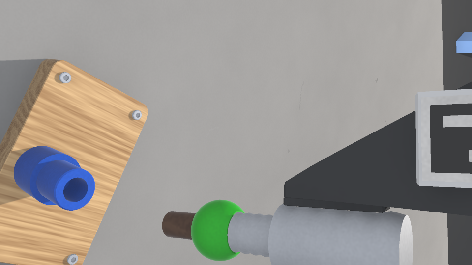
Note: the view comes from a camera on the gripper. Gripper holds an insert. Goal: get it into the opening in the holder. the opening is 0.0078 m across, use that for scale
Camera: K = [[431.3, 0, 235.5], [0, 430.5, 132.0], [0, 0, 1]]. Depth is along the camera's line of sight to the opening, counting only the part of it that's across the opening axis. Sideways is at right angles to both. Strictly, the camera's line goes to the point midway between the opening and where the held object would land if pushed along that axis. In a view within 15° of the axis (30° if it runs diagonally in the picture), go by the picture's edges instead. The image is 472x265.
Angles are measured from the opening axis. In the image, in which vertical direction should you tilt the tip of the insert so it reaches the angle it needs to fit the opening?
Up
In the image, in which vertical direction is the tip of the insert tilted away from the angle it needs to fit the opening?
Down
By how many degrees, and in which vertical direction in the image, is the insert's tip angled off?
15° down
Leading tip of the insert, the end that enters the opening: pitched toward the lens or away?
Toward the lens
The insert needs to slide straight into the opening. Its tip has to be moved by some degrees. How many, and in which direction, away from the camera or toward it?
5 degrees, away from the camera.
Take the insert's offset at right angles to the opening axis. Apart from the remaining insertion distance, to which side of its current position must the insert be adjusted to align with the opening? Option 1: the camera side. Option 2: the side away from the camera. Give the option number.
1
